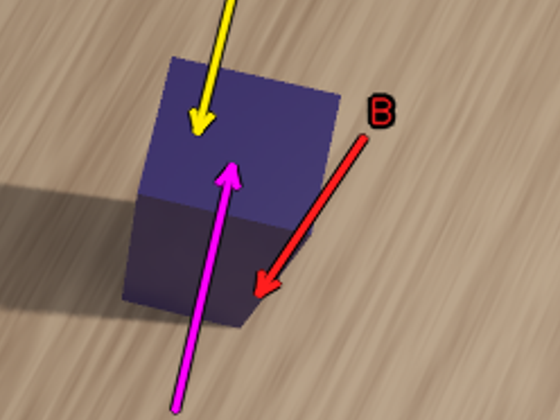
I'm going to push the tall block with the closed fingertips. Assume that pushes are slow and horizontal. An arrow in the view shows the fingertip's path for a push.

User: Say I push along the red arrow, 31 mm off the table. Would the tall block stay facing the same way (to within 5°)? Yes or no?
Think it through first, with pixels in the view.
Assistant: The push goes from (363, 138) to (259, 293).
In the view, it goes mostly down.
The center of mass is at (211, 215). Projected to the push's height, it's at (209, 222).
The push's line passes right of the center of mass.
Pushing down, right of the center of mass, turns it clockwise.
Answer: No
